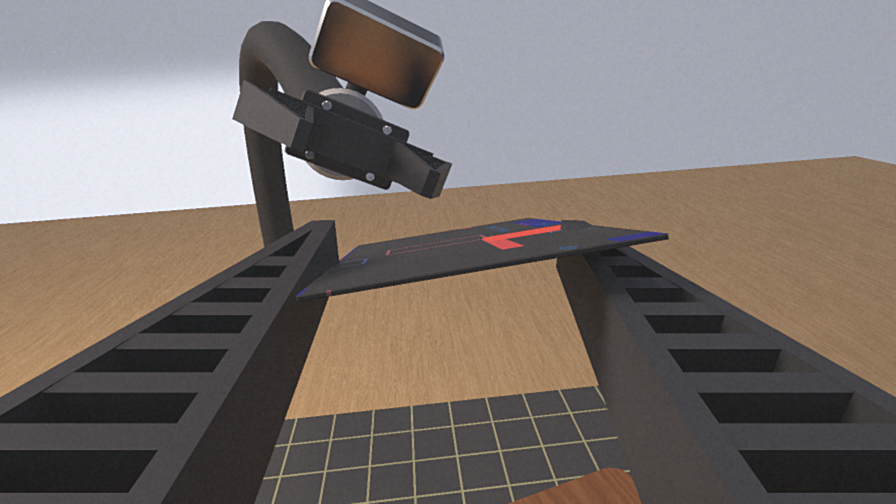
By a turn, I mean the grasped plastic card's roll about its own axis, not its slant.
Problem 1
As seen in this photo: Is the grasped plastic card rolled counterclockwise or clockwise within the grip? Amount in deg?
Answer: counterclockwise, 9°
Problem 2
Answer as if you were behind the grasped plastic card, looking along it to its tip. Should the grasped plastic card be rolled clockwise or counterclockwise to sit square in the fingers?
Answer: clockwise
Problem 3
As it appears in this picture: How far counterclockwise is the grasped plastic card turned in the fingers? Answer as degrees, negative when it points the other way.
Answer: 9
